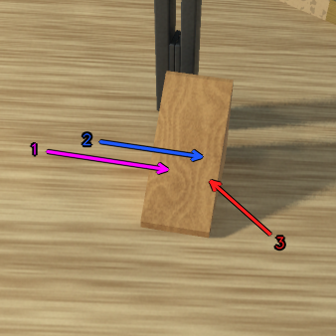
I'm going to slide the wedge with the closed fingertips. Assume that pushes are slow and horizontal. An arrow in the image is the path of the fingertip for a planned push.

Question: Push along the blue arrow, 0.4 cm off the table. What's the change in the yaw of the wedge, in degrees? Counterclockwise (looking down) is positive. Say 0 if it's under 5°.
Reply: -35
